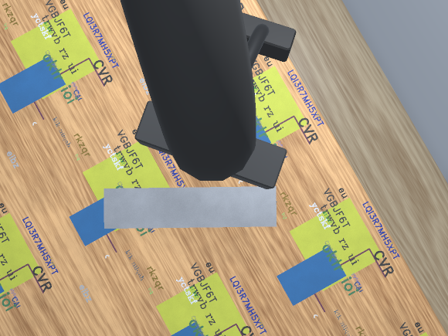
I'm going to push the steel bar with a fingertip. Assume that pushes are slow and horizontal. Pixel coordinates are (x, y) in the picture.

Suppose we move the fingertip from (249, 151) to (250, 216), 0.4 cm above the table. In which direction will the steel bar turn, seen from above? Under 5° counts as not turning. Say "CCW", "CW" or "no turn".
CW
